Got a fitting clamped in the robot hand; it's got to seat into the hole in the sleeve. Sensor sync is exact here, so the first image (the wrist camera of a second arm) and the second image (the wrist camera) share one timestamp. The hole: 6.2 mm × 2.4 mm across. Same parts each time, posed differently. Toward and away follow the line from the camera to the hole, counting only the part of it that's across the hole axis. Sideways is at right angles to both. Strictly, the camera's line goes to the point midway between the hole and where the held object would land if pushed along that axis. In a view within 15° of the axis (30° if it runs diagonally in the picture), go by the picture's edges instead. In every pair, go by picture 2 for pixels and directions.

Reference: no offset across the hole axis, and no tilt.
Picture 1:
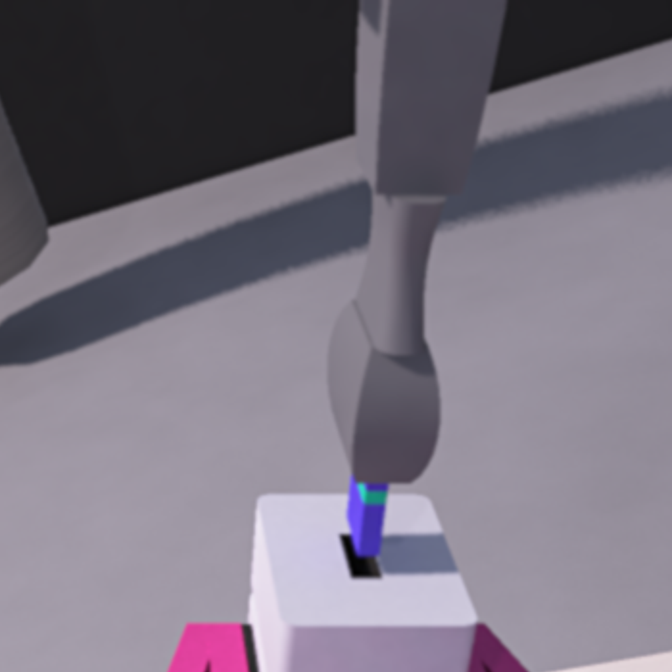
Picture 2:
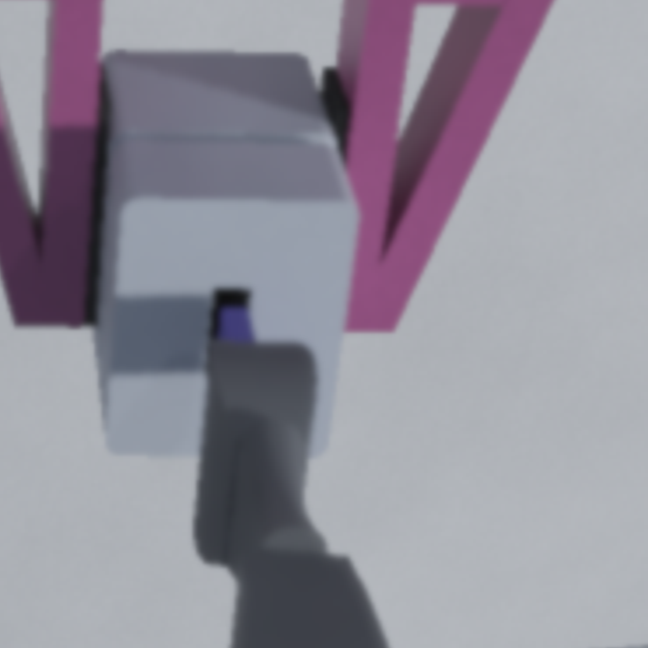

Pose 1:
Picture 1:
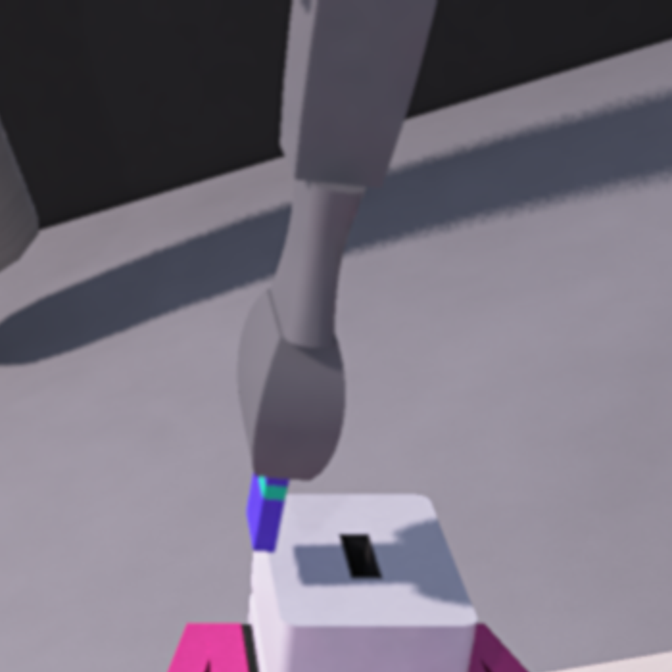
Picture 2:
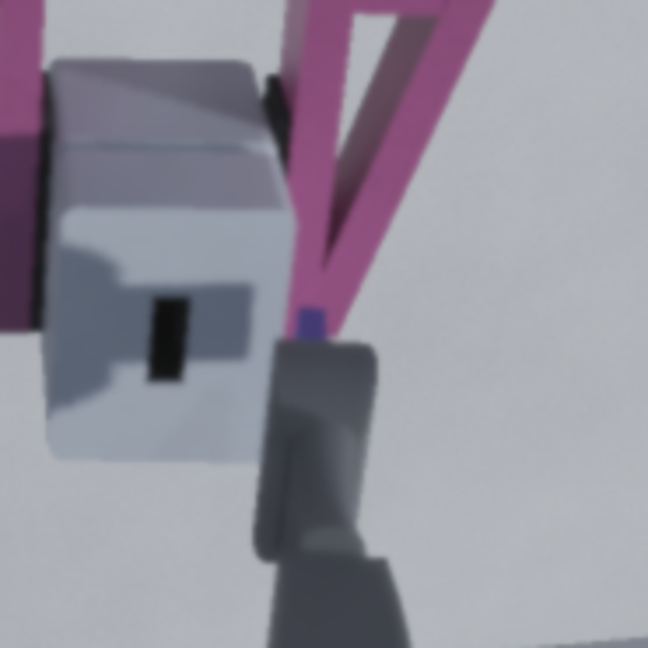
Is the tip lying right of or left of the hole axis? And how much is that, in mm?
8 mm right

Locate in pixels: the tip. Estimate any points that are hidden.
[306, 344]

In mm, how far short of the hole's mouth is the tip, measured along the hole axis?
3 mm

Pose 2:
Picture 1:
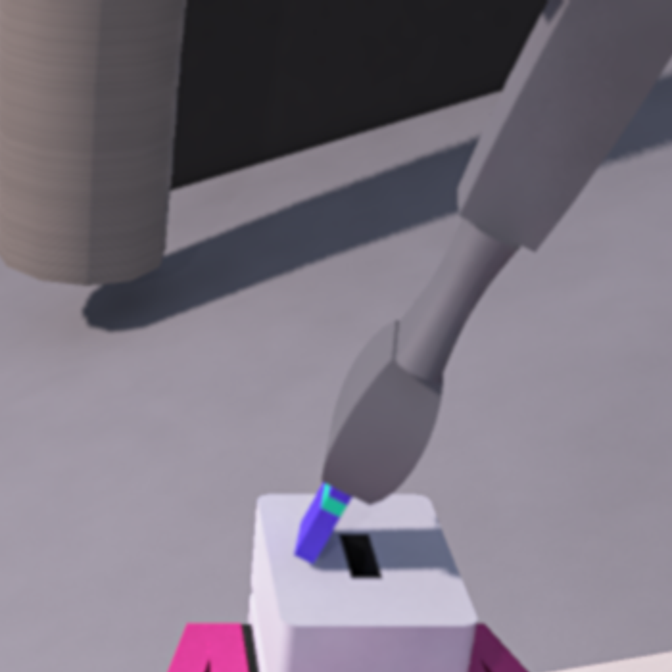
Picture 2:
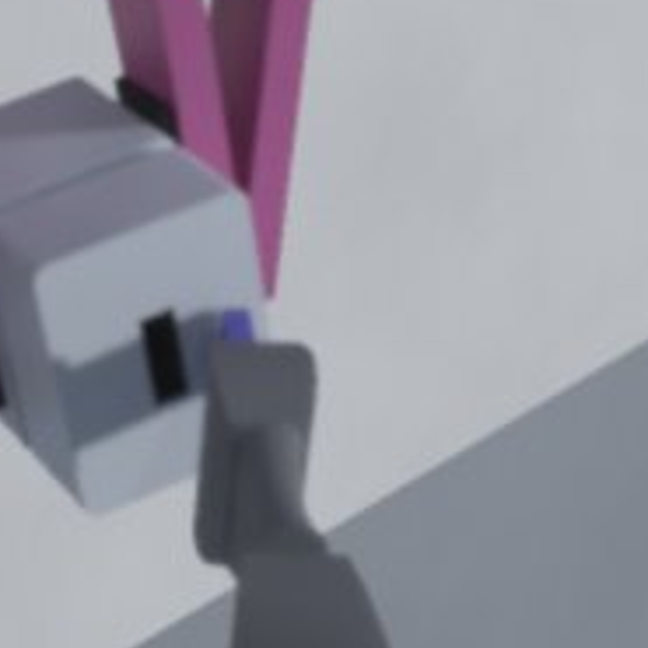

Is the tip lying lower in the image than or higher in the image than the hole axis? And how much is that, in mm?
3 mm higher

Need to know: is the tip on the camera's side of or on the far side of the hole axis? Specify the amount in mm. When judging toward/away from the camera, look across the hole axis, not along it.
3 mm to the far side

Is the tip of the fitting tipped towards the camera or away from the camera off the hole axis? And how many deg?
13° away

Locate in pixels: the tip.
[230, 346]

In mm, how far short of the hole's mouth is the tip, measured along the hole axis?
1 mm

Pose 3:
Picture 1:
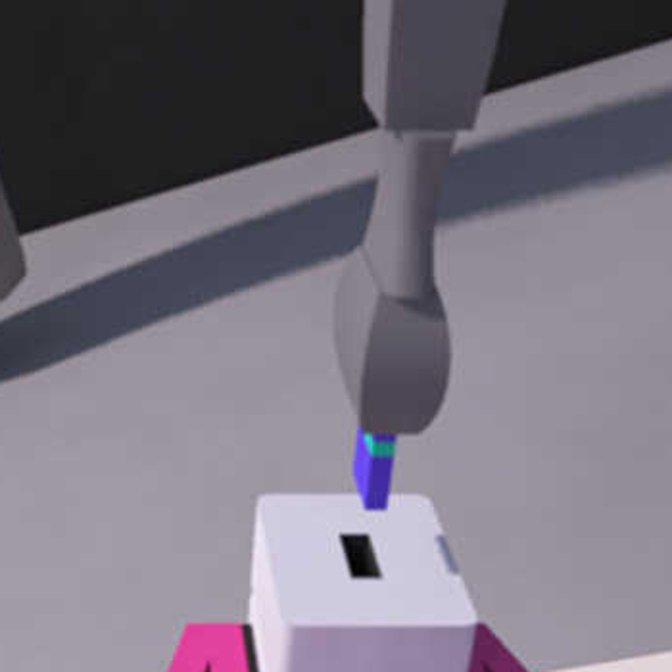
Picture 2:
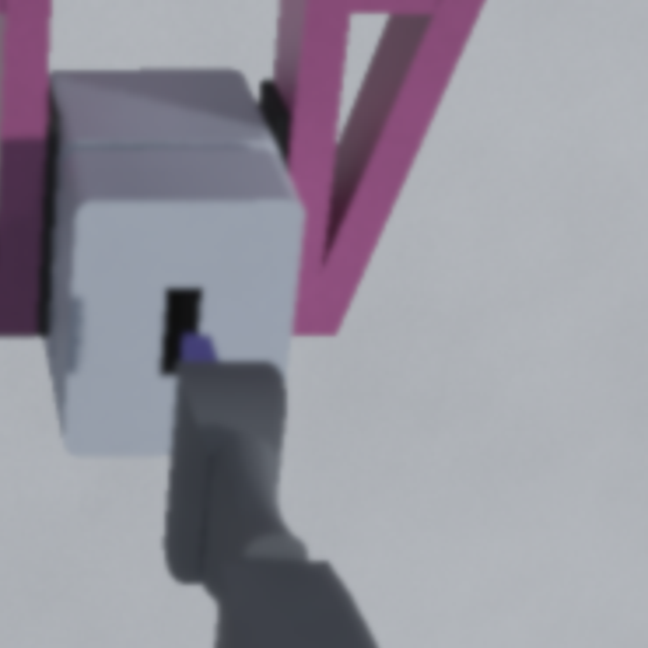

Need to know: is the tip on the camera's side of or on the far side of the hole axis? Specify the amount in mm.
0 mm

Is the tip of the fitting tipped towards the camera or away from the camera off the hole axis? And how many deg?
0°

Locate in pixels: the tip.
[192, 371]

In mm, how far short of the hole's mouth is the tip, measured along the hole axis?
6 mm

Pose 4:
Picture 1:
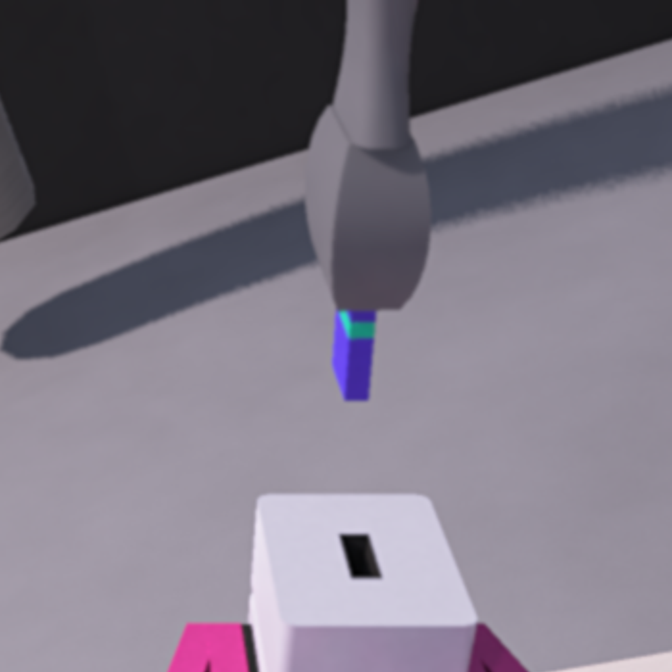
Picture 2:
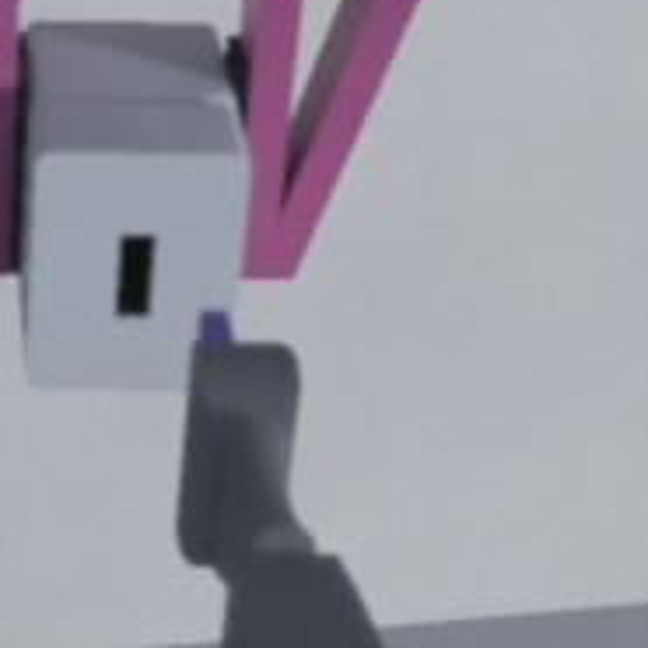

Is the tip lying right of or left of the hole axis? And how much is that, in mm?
4 mm right

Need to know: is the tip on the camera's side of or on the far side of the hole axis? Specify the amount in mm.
3 mm to the camera's side

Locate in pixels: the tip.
[208, 347]

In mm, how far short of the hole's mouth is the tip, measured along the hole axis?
17 mm
